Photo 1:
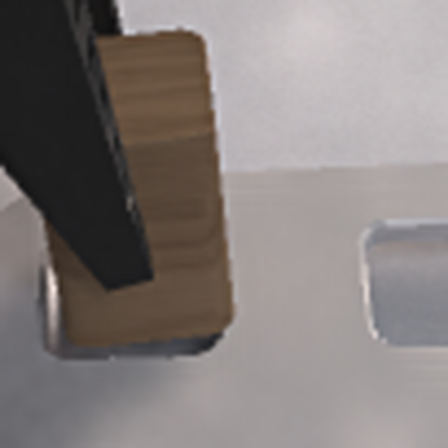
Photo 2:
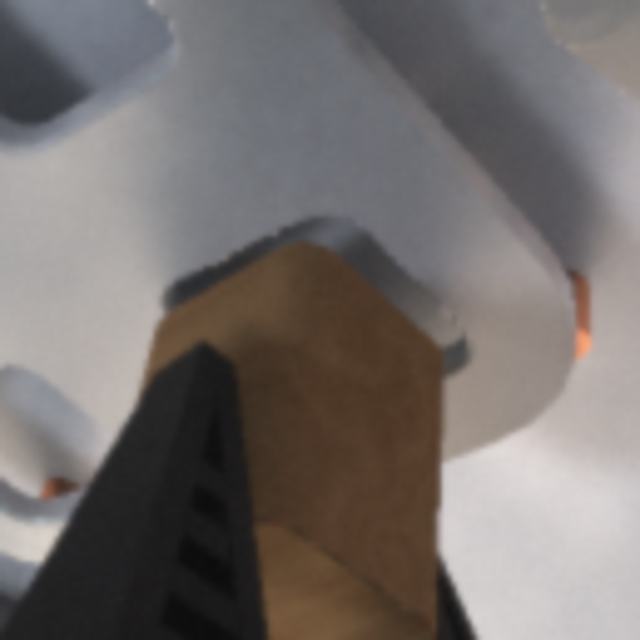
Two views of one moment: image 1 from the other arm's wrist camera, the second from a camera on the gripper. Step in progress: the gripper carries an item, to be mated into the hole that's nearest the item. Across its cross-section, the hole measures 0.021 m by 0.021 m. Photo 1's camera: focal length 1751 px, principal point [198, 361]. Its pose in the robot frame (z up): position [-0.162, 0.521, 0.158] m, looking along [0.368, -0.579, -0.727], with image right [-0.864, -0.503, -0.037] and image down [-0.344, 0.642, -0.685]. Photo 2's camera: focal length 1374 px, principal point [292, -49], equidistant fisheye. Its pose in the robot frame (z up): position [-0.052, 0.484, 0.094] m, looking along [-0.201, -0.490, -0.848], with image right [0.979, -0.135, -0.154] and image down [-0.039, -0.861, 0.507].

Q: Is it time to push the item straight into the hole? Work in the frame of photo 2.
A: Not yet. Swing the item's tail end 3° to the left, pivoting on its leading end. Turn it 3° clockwise, as seen from its tail end. Shift the item 1.2 mm to the right and 1.7 mm toward the viewer. Then slide it straight in.
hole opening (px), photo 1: [130, 291]
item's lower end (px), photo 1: [147, 284]
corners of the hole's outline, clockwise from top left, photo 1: [47, 235], [215, 229], [220, 351], [40, 357]
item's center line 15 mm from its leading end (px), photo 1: [133, 188]
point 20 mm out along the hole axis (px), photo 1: [119, 164]
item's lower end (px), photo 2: [300, 345]
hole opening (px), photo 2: [316, 329]
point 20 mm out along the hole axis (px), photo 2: [280, 509]
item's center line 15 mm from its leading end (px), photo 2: [281, 476]
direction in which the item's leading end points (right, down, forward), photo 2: [0.10, -0.49, 0.86]
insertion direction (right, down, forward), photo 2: [0.15, -0.51, 0.85]
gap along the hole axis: 0.8 mm
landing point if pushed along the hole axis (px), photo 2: [301, 339]
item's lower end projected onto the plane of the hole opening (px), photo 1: [147, 288]
